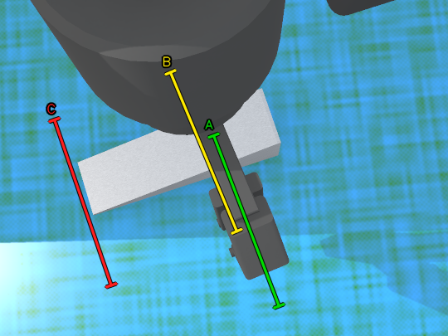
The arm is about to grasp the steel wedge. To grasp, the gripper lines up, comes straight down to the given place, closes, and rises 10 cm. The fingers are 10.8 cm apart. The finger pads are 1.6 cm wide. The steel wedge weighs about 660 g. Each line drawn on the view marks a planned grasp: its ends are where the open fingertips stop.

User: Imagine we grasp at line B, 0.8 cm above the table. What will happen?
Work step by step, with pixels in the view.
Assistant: Open fingertips: (170, 72) and (236, 231)
Way in: clear.
The fingers overlap it by 2.0 cm from their tips.
Width at the pads: 3.4 cm
Once gripped, the pads press on it head-on.
Weight: about 660 g
Center of mass: (203, 146), 0.1 cm horizontally from the middle of where it's gripped
The pads can hold that.
Answer: It's held firmly, and lifts cleanly.
